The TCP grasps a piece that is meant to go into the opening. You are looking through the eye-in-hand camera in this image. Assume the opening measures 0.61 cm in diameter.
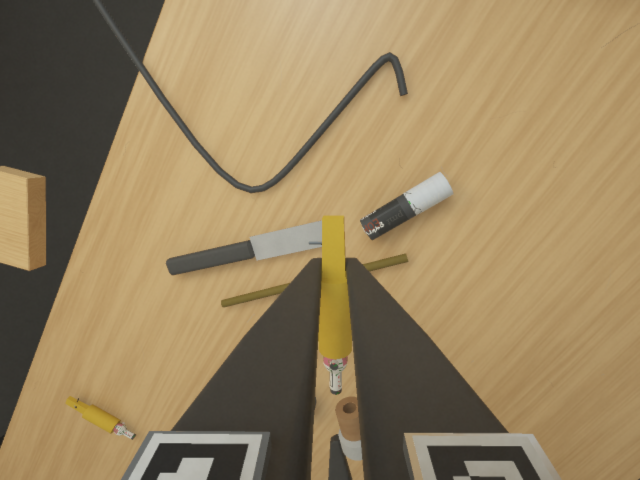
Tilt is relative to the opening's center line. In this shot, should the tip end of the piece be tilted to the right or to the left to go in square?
It should be tilted to the right.
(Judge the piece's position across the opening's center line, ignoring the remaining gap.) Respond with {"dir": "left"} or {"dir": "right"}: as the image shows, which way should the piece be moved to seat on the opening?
{"dir": "right"}
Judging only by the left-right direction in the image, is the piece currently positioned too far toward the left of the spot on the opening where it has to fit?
Yes
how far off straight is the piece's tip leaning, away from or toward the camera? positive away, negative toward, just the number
+2°
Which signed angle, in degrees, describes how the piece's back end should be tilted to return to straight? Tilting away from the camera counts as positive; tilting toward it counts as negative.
+2°
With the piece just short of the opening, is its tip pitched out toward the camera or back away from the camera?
Back away from the camera
